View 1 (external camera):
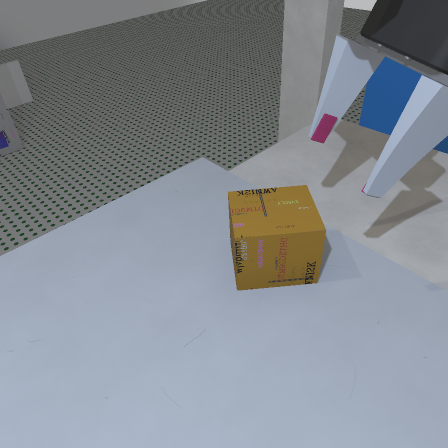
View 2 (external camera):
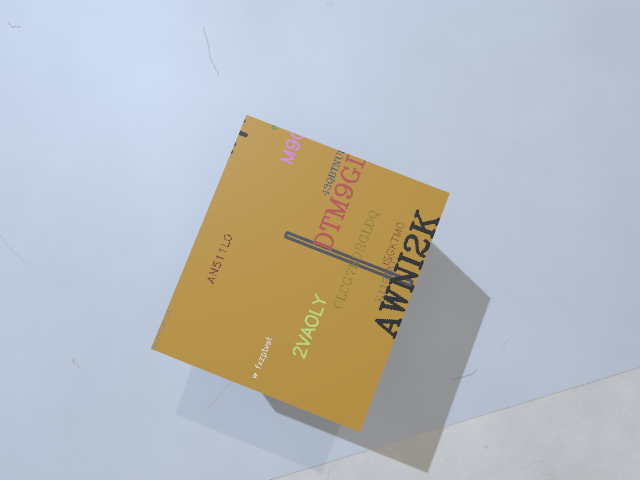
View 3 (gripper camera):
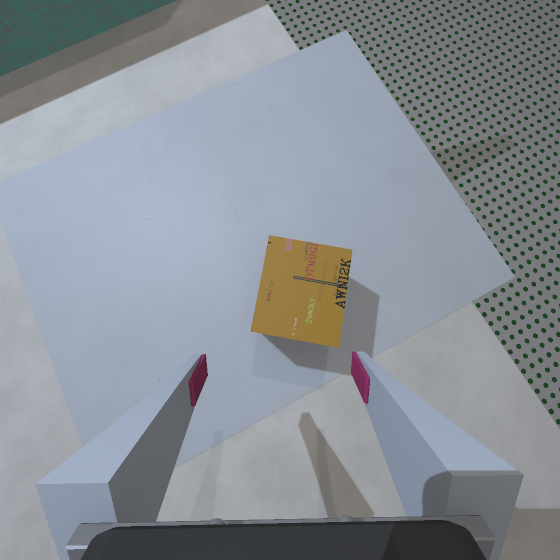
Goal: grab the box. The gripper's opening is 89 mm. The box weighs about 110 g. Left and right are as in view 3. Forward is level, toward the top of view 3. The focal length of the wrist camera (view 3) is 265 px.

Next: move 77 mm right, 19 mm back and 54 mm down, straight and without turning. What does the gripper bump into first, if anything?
Nothing
